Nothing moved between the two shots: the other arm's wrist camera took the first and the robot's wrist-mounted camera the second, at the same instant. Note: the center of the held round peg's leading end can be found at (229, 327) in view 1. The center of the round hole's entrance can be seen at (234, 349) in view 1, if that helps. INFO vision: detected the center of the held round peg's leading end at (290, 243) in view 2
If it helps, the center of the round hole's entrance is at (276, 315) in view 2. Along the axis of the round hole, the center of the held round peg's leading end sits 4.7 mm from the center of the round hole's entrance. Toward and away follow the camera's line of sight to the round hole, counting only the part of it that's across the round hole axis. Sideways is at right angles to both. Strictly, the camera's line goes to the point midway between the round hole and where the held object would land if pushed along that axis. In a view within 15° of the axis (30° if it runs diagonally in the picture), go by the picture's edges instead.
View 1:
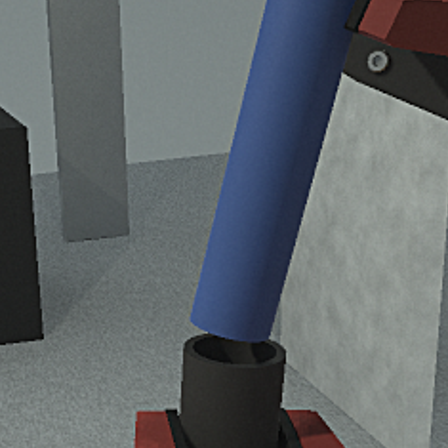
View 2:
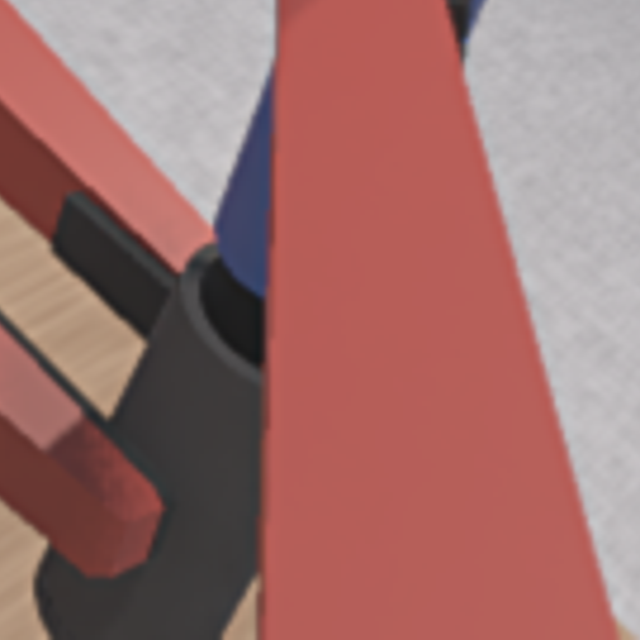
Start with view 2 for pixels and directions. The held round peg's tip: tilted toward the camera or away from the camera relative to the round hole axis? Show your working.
If it were straight, the held round peg would be seen about 53° from end-on
It's seen about 44° from end-on
Its back end leans 53 - 44 = 9° toward the camera, so its tip points away from the camera
Answer: Away
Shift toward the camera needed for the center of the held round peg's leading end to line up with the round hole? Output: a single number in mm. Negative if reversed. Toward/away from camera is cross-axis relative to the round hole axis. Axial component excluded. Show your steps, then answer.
View 2: tip at (290, 243), round hole at (276, 315)
View 1: tip at (229, 327), round hole at (234, 349)
Let g be the gap along the axis, d the offset away from view 2's camera, and s the offset to the right in view 2
s ≈ -1.6 mm
In view 2 it looks 5.3 mm out along the axis: 0.78 g + 0.62 d = 5.3
In view 1 it looks 3.4 mm out along the axis: 0.94 g - 0.22 d + 0.27 s = 3.4
Solving: g = 4.7 mm, d = 2.6 mm
Answer: 2.6
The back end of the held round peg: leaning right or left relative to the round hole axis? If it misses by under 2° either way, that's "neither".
Left
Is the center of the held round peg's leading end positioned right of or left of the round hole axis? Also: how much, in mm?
Left, 1.6 mm
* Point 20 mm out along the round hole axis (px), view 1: (244, 228)
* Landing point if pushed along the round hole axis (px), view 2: (268, 285)
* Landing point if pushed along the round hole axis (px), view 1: (227, 354)
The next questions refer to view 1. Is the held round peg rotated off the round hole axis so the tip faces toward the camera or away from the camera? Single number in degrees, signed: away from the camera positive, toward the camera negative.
-3
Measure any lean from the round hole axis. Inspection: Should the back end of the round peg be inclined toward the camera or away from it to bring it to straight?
The back end should be inclined 3° toward the camera.
